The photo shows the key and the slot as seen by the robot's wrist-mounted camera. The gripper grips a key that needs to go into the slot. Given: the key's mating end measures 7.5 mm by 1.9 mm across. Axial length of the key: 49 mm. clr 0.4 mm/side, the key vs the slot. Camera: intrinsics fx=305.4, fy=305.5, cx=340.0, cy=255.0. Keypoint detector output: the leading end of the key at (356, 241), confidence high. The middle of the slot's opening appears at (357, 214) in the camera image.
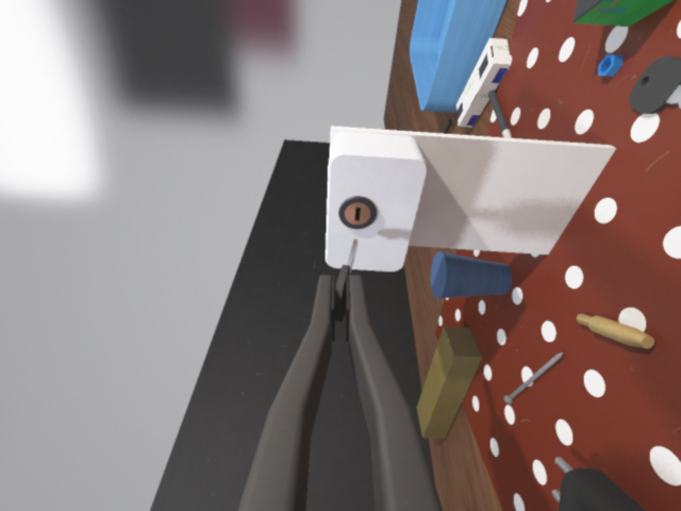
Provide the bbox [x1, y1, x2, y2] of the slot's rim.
[354, 207, 360, 220]

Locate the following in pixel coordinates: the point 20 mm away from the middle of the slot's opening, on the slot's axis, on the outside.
(358, 236)

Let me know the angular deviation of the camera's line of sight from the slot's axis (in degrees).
32°

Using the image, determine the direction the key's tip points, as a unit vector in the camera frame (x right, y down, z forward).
[0.20, -0.62, 0.76]

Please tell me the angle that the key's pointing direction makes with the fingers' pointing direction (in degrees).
11°

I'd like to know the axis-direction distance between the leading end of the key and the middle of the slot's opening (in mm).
8 mm

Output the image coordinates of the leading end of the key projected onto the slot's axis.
(357, 222)

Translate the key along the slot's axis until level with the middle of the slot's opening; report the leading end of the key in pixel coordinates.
(356, 232)

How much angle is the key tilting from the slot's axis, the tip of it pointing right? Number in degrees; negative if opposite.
9

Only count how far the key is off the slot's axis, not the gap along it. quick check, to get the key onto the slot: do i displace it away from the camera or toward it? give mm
toward the camera, 12 mm

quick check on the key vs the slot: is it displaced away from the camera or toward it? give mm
away from the camera, 12 mm

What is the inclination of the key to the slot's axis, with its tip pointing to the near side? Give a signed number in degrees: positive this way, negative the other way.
-1
